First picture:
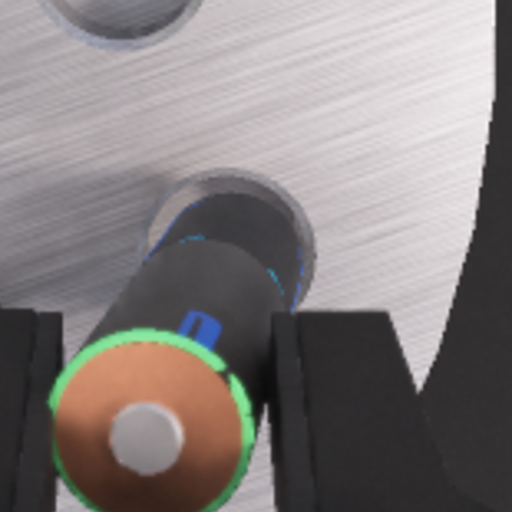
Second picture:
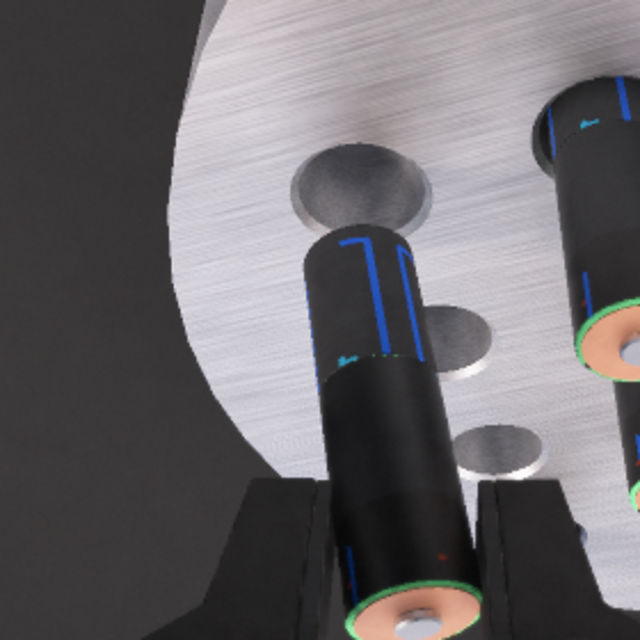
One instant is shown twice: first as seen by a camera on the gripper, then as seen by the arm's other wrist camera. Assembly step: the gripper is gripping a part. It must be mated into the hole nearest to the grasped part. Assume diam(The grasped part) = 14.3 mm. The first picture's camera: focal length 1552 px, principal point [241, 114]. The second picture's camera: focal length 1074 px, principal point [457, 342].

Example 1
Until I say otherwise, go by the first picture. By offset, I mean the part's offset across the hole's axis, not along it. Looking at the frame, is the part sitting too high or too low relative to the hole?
Too high
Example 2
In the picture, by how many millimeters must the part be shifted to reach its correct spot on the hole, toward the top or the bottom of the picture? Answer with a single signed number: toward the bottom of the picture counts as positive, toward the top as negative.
+2 mm
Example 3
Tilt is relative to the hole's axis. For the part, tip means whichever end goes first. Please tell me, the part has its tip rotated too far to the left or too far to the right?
Too far to the right.
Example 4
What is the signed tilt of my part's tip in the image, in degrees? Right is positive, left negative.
9°
